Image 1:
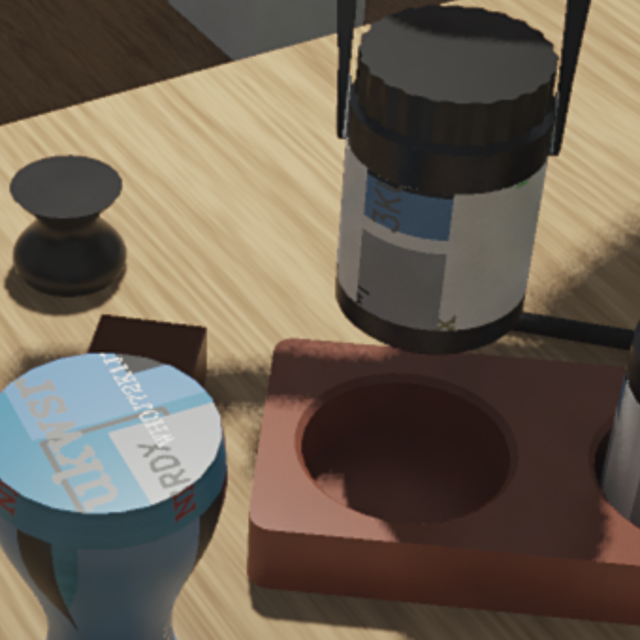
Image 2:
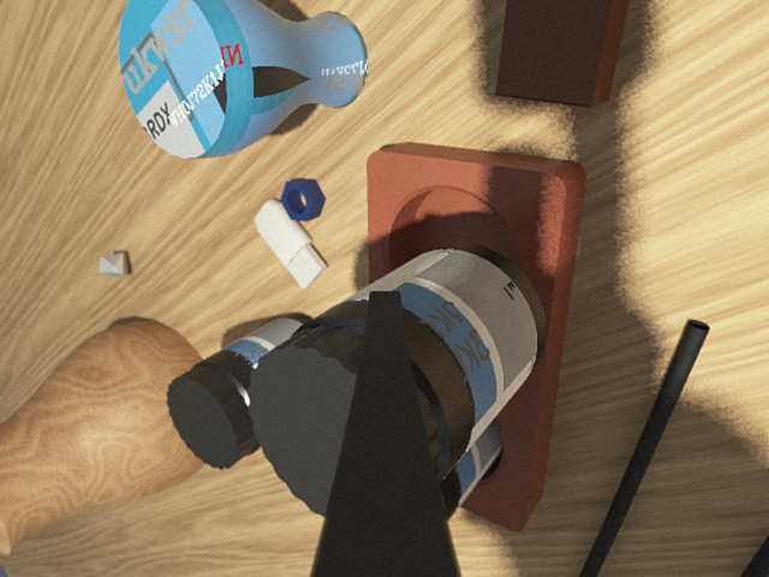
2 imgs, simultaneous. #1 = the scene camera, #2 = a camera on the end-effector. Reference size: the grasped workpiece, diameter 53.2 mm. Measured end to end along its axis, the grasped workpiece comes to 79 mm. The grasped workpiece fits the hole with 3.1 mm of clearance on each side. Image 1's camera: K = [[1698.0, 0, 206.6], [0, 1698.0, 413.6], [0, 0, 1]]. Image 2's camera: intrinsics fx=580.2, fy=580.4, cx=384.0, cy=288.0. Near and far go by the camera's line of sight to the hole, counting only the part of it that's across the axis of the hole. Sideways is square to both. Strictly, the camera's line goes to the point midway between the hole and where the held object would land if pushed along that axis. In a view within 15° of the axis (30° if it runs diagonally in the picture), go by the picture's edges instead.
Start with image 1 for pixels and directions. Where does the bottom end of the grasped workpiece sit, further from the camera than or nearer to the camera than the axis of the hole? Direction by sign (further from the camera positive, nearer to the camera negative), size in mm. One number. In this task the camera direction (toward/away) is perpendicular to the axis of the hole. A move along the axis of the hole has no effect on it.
27
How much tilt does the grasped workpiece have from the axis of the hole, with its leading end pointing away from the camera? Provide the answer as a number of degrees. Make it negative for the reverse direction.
-0.1
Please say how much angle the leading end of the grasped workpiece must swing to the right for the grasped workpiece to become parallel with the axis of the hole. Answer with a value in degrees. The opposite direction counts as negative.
-0.1
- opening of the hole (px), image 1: [406, 444]
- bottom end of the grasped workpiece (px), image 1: [428, 299]
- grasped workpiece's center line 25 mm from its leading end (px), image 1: [436, 227]
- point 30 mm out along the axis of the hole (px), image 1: [415, 363]
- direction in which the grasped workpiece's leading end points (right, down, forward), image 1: [-0.01, 0.75, 0.66]
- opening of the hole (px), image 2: [447, 263]
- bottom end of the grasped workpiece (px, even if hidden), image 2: [472, 315]
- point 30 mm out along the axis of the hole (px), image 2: [407, 289]
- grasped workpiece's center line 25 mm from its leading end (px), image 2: [435, 346]
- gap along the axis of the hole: 31 mm
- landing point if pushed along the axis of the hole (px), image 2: [509, 284]
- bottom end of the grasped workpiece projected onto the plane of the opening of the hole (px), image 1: [417, 384]
